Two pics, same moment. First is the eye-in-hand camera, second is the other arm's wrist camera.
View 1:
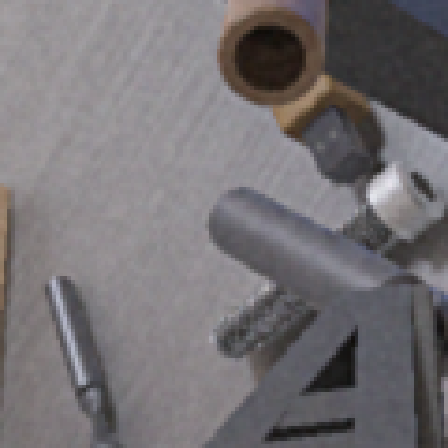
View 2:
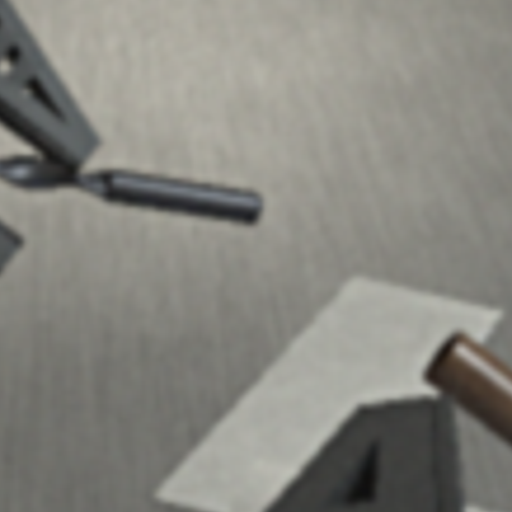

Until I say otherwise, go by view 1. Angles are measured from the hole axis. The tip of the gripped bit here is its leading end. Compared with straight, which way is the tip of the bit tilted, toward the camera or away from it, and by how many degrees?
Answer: Away from the camera, 12°

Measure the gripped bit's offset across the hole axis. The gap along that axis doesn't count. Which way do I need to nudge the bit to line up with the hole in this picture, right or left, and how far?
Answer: Right, 1 mm

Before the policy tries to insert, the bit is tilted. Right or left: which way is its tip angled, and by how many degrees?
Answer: Left, 28 degrees

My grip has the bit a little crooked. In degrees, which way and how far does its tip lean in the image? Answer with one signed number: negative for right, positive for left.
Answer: 28°
